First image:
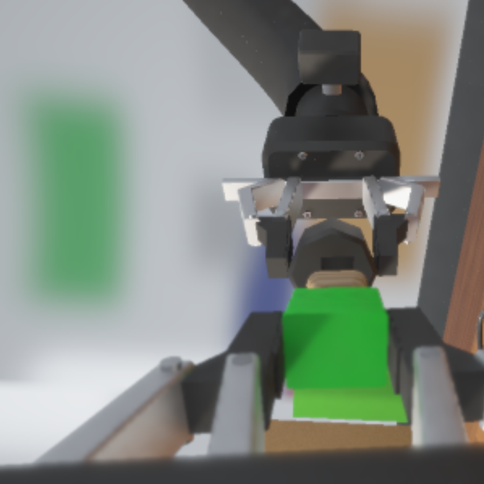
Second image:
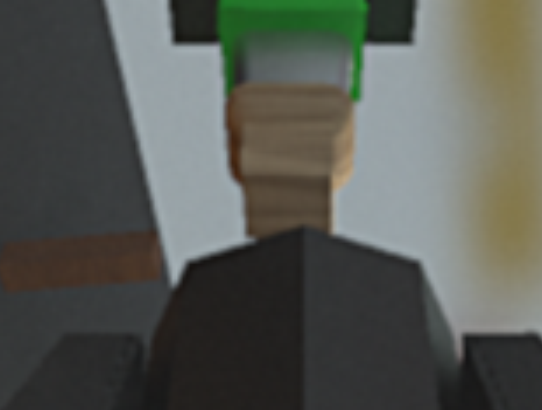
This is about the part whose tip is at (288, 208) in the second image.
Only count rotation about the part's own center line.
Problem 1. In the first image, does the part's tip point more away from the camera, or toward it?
Away
